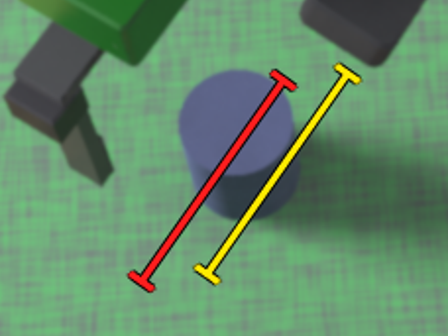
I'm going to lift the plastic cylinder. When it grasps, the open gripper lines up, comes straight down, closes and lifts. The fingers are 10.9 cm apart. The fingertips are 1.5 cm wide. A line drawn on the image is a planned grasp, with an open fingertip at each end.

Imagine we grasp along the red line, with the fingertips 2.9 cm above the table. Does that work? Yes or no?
Yes
